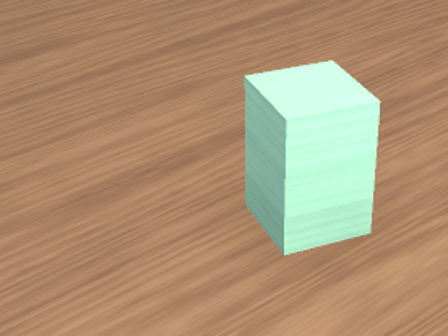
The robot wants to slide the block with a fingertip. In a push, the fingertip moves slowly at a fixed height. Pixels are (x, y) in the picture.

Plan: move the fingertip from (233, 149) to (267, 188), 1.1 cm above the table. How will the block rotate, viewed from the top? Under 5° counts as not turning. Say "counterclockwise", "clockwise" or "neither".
counterclockwise
